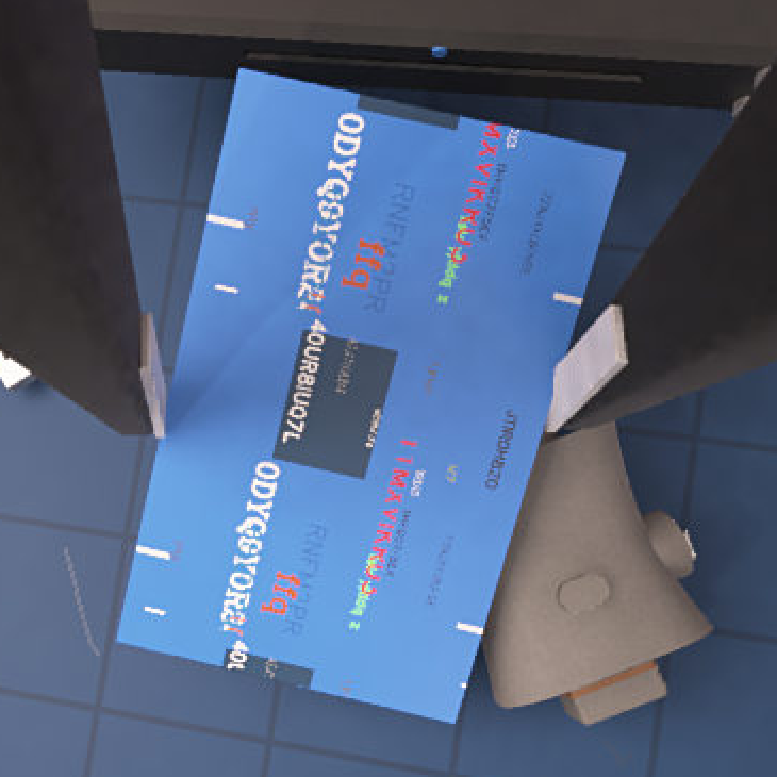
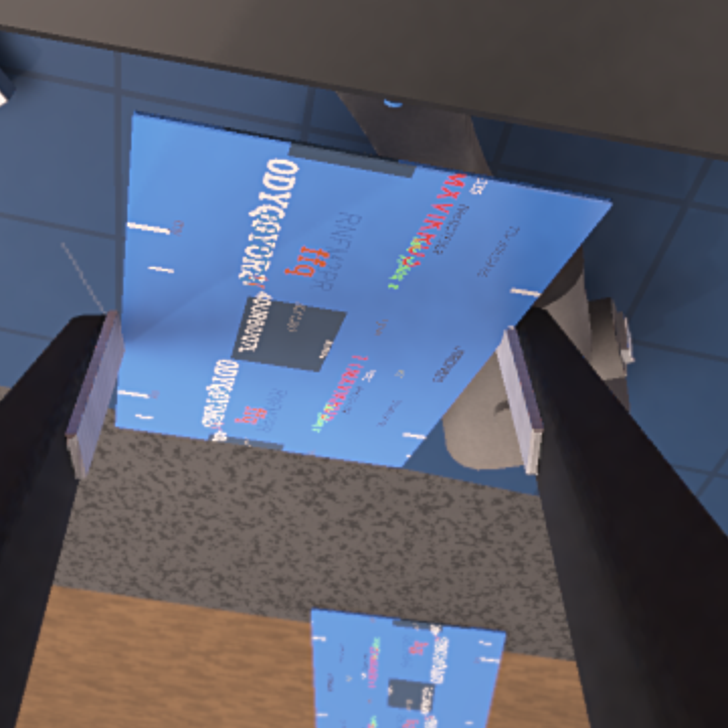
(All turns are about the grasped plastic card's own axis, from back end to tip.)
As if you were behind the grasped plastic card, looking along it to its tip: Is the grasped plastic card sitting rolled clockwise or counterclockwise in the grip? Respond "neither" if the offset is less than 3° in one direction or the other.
counterclockwise
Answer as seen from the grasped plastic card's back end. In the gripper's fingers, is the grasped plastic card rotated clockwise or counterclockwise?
counterclockwise
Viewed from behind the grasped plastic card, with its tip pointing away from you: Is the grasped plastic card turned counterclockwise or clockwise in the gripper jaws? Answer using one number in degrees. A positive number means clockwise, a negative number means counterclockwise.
-4
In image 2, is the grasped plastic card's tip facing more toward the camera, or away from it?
toward
